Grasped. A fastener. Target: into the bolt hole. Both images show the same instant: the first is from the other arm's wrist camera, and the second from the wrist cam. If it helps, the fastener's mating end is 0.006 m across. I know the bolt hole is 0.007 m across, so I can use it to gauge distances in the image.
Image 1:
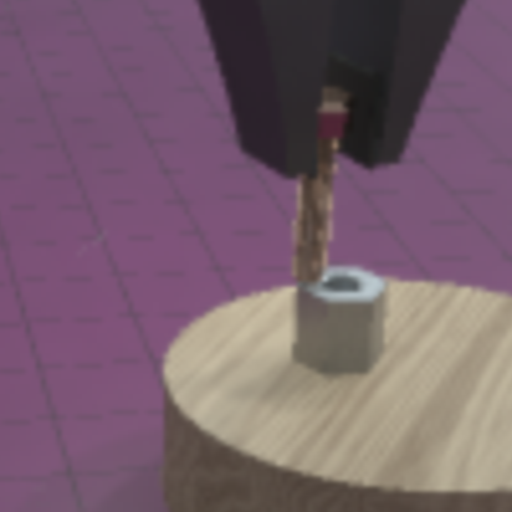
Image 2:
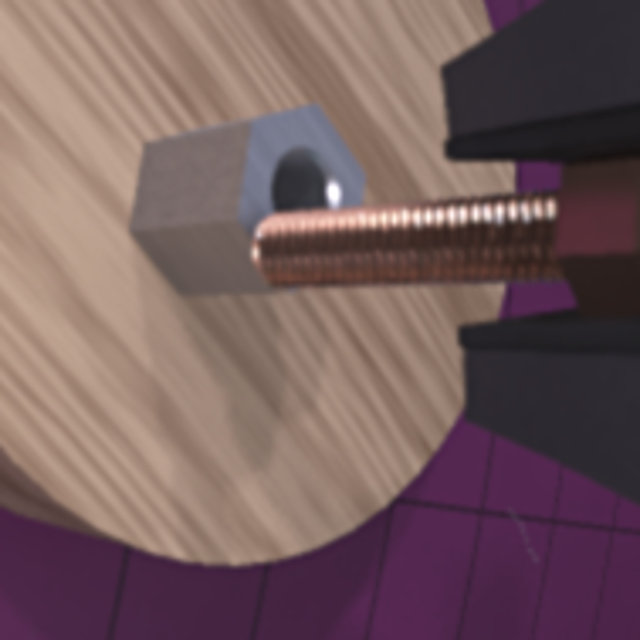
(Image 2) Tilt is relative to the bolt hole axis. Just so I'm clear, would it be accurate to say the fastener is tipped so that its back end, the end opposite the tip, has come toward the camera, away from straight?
No

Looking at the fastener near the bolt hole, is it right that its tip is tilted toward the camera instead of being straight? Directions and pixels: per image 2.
Yes

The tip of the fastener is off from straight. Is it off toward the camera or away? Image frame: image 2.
toward

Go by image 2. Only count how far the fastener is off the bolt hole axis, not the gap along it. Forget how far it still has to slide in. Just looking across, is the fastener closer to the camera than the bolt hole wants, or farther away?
closer

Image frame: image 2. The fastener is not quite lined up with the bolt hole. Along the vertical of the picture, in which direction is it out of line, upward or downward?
Downward

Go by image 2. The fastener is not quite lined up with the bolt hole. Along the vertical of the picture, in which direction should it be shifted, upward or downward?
Upward

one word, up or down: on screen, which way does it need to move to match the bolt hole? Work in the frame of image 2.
up
